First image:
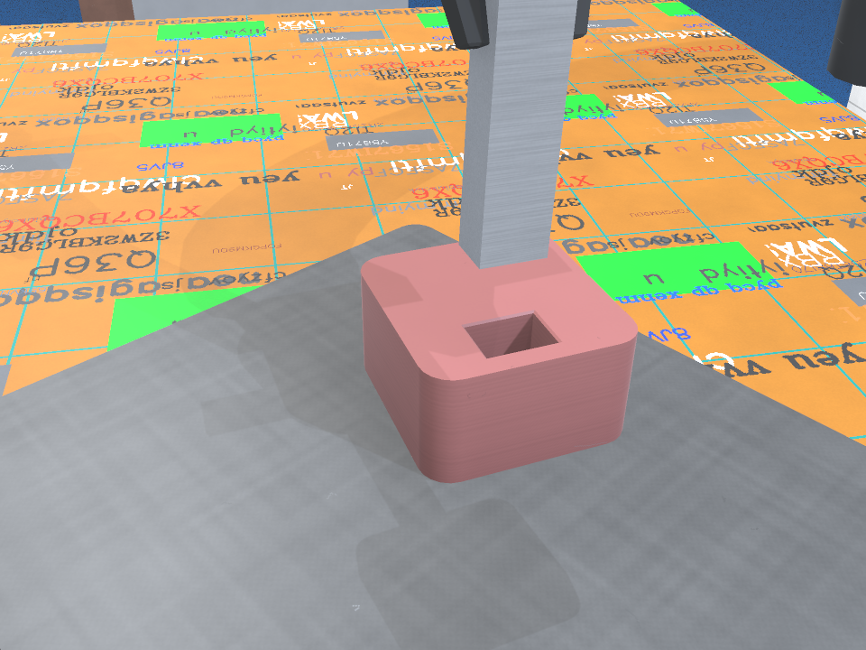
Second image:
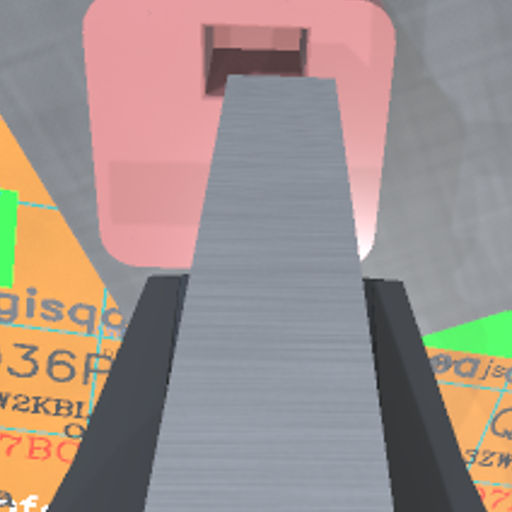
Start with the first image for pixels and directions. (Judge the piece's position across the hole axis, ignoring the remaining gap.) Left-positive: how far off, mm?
4.2 mm

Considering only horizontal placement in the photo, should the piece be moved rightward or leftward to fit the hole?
It should be moved rightward.

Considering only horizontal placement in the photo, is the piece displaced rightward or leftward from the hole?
It's displaced leftward.

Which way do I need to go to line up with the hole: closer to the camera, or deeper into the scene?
Deeper into the scene.
